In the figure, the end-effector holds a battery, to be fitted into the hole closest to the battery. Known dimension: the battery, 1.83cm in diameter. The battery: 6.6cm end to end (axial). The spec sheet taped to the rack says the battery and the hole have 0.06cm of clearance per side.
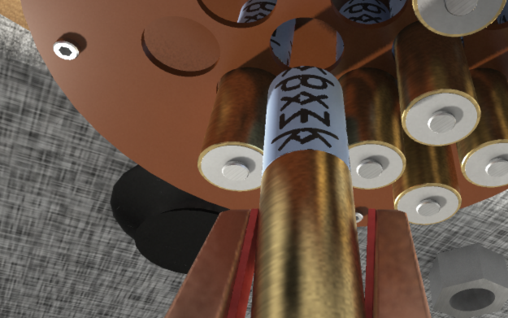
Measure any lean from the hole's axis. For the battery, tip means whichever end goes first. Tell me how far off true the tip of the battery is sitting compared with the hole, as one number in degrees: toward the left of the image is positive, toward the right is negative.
3.8°
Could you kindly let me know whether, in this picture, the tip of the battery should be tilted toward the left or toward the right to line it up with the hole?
The tip should be tilted toward the right.
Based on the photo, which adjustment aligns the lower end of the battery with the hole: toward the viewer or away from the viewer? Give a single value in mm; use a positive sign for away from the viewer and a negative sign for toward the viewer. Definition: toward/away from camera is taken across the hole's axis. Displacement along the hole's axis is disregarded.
-3.9
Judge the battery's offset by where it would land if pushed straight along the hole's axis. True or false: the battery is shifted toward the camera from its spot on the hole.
False
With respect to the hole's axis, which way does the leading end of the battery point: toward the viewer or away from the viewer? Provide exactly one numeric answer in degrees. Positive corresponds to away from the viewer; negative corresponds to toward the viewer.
4.4
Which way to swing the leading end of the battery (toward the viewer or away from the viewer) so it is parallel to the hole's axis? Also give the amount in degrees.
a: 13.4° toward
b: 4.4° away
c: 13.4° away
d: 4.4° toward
d
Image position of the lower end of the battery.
[305, 95]
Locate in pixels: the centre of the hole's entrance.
[307, 48]
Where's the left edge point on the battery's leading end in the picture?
[268, 93]
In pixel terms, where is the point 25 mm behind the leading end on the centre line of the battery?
[306, 168]
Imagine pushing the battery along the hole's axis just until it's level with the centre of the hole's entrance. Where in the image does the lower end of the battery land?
[309, 60]
